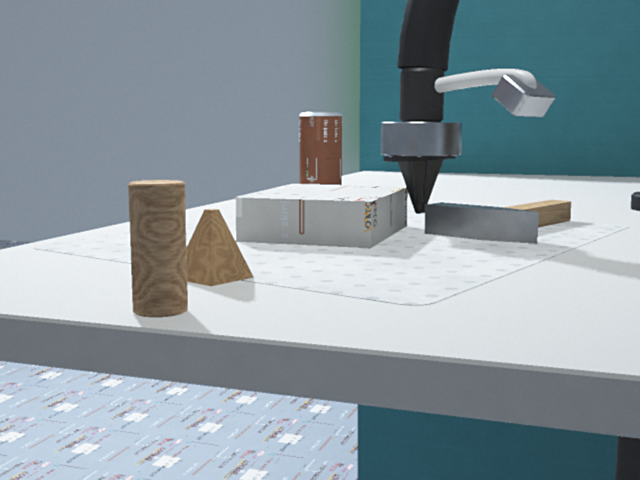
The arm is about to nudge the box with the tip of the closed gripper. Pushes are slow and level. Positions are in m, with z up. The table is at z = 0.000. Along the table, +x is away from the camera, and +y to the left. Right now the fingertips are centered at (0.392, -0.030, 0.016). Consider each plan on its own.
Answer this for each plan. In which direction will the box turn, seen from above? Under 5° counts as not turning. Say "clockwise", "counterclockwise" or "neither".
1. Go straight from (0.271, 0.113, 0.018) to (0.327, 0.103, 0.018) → clockwise
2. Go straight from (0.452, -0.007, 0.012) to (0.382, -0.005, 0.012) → clockwise
